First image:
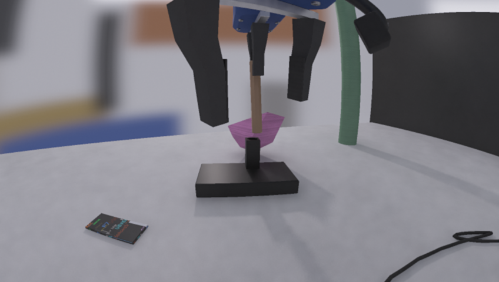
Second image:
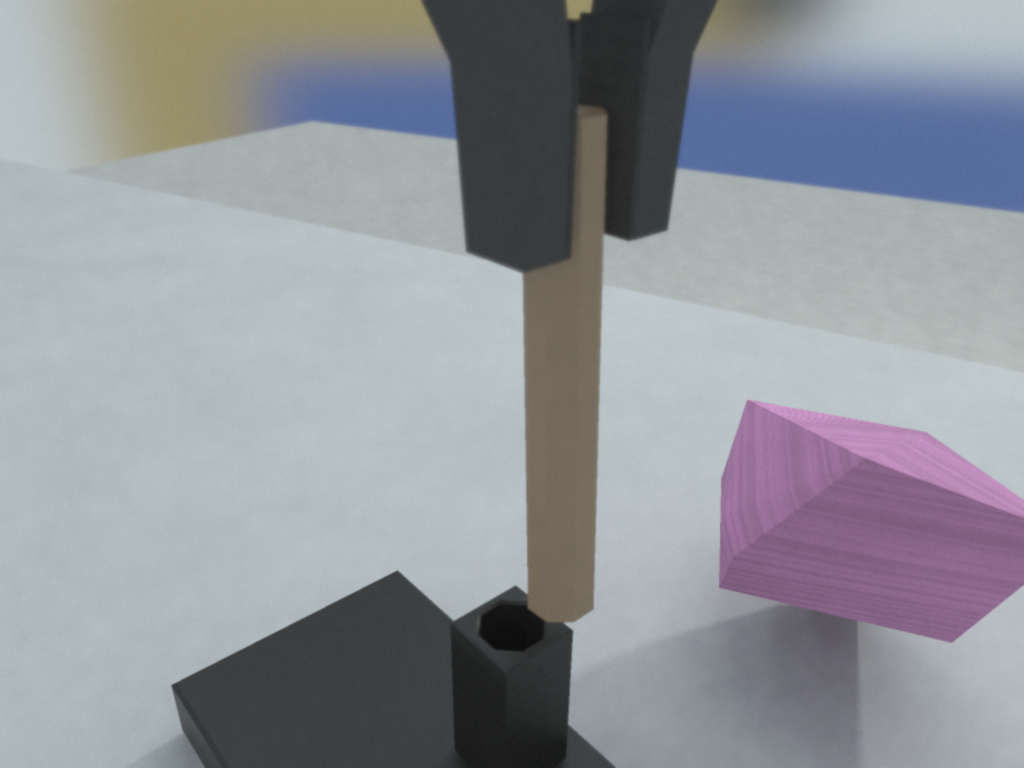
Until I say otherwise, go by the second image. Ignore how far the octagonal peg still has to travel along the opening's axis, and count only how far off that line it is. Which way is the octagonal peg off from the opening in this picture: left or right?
right

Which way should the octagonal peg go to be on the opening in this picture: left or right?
left

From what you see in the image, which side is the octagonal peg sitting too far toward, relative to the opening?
The right

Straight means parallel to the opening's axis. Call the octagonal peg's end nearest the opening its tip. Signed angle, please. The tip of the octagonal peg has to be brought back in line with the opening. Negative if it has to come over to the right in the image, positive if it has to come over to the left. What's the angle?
1.8°

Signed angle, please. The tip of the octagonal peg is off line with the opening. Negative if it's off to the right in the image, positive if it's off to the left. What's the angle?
-1.8°

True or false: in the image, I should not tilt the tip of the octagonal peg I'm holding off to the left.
False

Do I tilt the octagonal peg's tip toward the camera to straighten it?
No.
